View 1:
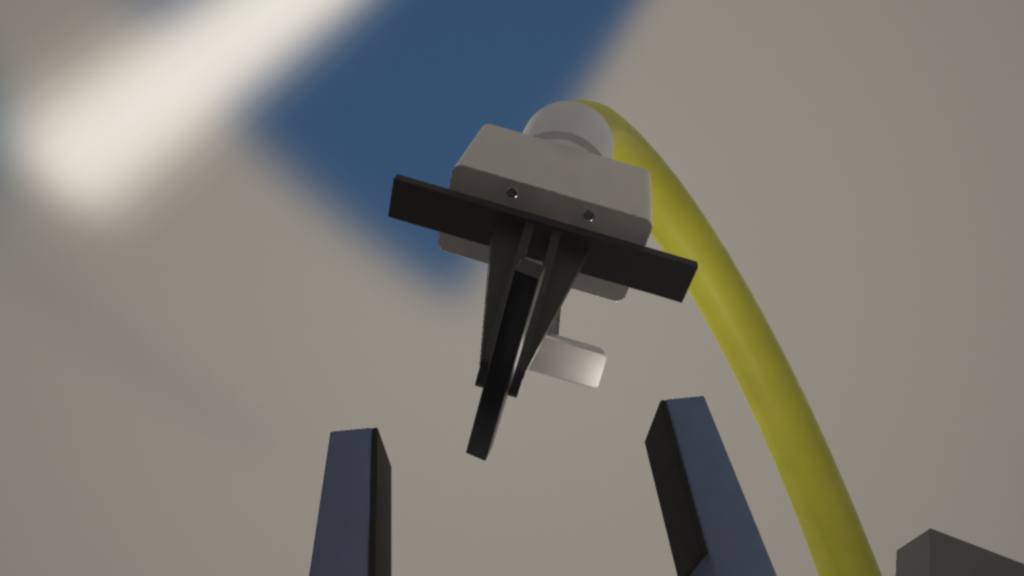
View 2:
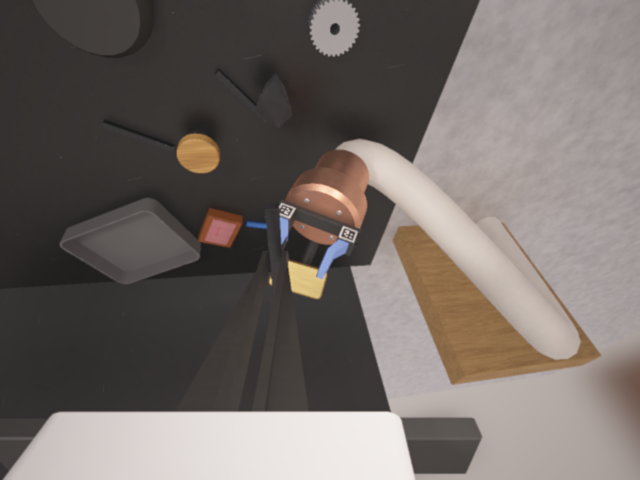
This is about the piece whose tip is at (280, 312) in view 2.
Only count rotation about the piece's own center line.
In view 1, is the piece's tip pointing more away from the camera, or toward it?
toward
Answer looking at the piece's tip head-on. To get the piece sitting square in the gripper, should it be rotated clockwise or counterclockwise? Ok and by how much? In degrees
9 deg counterclockwise
